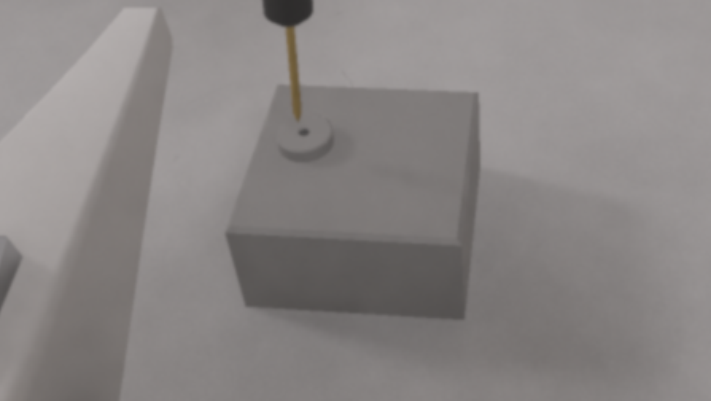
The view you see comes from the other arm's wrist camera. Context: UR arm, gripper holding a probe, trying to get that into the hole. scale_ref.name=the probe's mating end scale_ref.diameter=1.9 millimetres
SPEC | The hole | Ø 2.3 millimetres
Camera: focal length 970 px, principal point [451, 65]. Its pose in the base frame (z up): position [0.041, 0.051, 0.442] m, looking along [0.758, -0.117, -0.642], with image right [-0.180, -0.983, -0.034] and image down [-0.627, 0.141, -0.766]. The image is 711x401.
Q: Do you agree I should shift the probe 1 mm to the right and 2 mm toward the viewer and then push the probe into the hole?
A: No. That move goes the wrong way. Swing the probe's back end 4.1 degrees to the left, pivoting on its bottom. Move the probe 1 mm to the right and 2 mm away from the viewer. Then slide it straight in.

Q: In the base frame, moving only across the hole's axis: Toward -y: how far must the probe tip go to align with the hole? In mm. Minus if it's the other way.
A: 1

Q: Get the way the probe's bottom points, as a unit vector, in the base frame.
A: [-0.01, 0.07, -1.00]

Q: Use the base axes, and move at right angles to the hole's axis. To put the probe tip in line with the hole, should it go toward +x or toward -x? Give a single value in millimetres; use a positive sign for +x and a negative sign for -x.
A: 2

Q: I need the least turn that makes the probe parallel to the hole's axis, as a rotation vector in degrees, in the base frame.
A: [-4, -1, 0]

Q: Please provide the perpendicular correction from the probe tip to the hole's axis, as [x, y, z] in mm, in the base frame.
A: [2.4, -0.8, 0.0]
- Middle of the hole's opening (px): [304, 131]
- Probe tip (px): [298, 122]
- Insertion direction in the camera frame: [0.03, 0.77, 0.64]
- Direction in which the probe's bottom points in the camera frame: [-0.03, 0.78, 0.63]
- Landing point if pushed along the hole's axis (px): [301, 139]
